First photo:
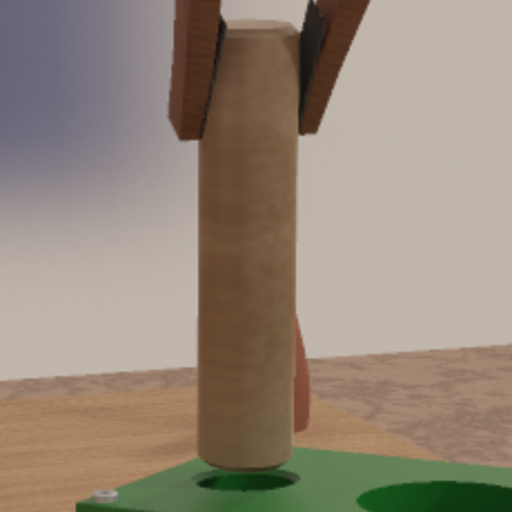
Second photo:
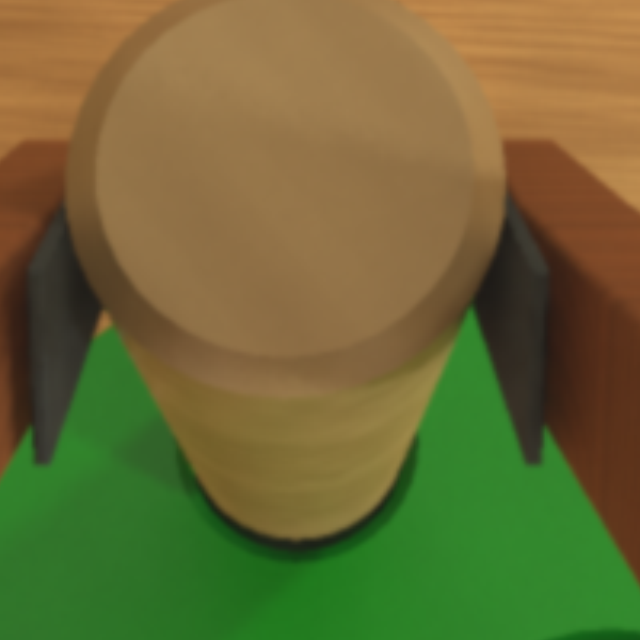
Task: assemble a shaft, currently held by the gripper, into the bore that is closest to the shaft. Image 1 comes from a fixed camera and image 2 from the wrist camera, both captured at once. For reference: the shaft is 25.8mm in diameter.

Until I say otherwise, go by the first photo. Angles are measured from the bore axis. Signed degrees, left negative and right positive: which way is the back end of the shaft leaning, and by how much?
+2°
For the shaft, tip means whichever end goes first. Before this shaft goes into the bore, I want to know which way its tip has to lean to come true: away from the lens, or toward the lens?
Toward the lens
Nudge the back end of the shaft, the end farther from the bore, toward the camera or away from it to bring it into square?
Away from it
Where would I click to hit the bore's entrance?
[245, 478]
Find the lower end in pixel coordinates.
[244, 459]
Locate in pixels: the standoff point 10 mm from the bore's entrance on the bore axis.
[244, 442]
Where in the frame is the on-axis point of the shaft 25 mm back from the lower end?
[245, 370]
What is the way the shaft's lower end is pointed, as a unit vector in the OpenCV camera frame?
[0.00, 0.97, 0.24]
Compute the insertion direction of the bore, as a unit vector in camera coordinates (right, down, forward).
[0.03, 0.99, 0.13]
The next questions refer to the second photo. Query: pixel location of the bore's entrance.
[296, 440]
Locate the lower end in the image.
[296, 430]
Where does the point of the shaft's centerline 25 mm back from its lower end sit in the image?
[295, 400]
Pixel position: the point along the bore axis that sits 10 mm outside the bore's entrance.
[297, 420]
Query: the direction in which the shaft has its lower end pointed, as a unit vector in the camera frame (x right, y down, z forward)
[0.01, 0.24, 0.97]
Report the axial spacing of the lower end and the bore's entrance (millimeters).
5.3 mm
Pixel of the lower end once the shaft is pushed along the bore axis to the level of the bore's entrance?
[296, 440]
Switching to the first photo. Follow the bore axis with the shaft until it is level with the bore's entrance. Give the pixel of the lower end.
[245, 479]
